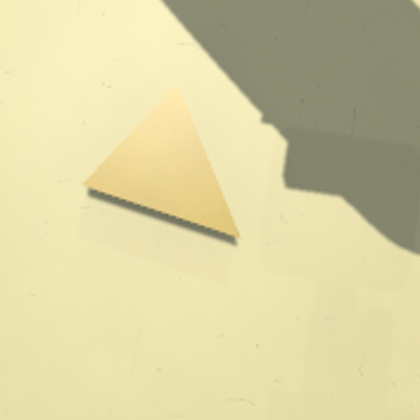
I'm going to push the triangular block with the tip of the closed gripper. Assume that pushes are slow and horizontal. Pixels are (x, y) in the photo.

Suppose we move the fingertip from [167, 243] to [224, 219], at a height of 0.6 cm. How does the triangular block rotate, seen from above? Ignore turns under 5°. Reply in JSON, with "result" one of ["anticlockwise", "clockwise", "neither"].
{"result": "anticlockwise"}
